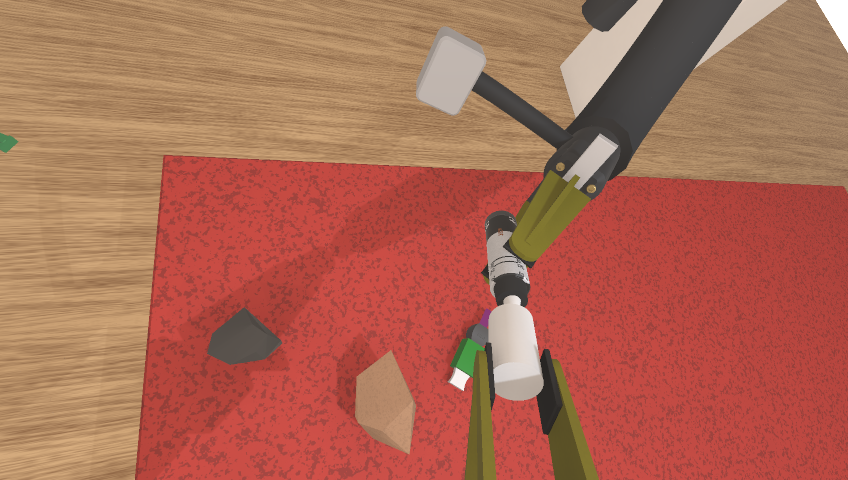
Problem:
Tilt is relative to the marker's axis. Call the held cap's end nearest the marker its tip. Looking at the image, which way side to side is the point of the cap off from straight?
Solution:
Right
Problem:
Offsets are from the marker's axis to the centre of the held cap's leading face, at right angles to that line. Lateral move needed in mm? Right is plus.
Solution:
1.6 mm
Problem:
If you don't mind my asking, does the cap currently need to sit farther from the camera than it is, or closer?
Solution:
farther
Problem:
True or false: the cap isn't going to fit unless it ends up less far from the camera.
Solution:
False
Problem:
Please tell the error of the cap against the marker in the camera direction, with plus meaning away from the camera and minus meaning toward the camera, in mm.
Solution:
-1.6 mm
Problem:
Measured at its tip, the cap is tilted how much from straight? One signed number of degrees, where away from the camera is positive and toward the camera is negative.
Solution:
+8°
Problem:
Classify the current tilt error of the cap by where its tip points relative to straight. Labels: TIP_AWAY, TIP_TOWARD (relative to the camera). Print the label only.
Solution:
TIP_AWAY
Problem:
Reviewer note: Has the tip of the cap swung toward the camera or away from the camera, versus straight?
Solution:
The tip has swung 8° away from the camera.
